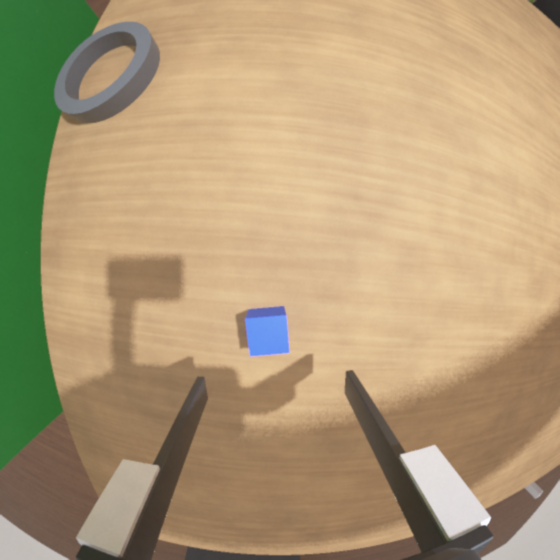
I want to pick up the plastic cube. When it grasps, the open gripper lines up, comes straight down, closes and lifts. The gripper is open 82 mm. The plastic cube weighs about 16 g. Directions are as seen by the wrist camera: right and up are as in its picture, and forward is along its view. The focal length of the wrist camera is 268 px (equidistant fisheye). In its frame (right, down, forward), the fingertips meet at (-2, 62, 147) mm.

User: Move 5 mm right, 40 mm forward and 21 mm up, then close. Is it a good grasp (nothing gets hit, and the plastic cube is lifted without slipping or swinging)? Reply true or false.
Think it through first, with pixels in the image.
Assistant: Open fingertips: (226, 339) and (340, 334)
Their height above the table: 10 mm
Way in: clear.
The fingers overlap it by 16 mm from their tips.
Width at the pads: 26 mm
Once gripped, the pads press on it head-on.
Weight: about 16 g
Center of mass: (267, 330), 9 mm horizontally from the middle of where it's gripped
The pads can hold that.
Answer: true
